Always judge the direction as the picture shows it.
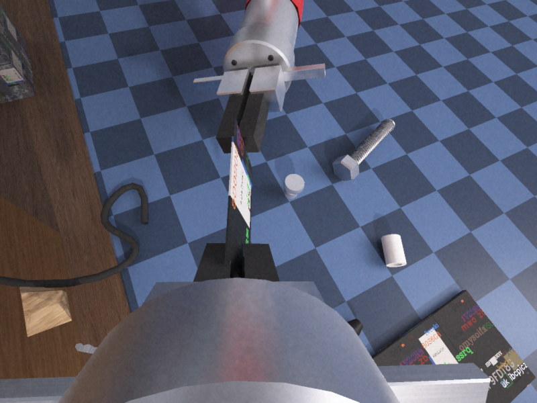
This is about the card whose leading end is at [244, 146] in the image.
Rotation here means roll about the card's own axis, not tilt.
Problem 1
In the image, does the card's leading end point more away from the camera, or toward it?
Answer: away
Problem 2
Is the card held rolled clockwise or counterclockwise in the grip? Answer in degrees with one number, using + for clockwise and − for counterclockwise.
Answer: -13
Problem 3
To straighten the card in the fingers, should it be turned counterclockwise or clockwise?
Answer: clockwise
